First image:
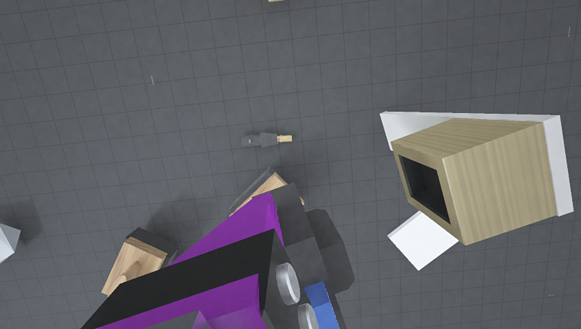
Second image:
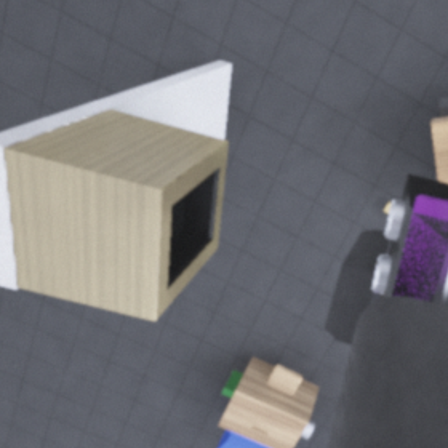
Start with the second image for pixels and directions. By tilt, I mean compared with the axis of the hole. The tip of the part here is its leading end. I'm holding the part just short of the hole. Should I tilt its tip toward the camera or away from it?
Toward the camera.
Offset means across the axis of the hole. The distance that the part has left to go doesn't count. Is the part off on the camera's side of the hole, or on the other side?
the camera's side
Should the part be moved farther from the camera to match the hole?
Yes
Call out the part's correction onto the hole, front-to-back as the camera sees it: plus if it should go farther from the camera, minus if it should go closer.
+15 mm
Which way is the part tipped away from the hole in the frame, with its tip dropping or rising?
rising
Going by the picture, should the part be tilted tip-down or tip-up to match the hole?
tip-down
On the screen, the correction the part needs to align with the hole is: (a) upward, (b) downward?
(a) upward
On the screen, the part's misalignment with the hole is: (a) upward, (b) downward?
(b) downward
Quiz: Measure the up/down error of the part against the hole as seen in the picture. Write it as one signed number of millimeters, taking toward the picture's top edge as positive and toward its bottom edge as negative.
-3 mm
